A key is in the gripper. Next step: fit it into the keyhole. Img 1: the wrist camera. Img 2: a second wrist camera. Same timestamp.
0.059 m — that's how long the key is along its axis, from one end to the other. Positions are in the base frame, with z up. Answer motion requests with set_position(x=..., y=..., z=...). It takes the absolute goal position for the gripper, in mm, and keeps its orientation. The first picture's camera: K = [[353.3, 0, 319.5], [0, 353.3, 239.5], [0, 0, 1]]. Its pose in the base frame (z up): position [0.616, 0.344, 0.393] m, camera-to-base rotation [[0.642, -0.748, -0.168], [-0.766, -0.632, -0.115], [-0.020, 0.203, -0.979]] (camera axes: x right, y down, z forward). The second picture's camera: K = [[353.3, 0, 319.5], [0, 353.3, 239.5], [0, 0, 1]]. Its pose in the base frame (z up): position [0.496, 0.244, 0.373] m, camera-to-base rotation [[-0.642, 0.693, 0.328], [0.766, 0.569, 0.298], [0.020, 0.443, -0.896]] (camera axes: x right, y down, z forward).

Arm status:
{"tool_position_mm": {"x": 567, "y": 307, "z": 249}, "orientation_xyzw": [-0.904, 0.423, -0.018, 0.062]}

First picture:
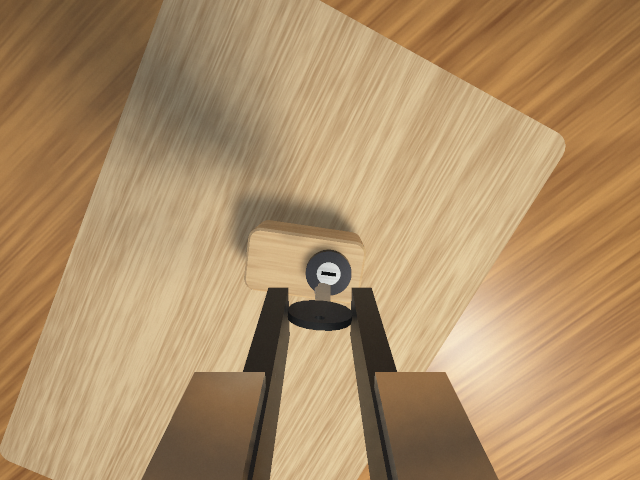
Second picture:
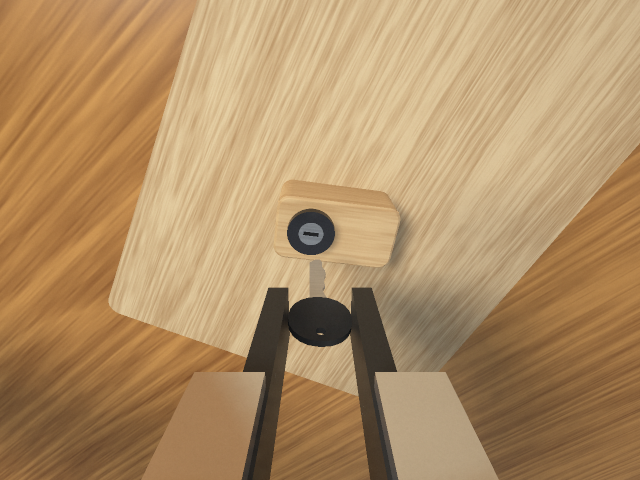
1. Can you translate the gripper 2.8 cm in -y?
set_position(x=567, y=279, z=249)
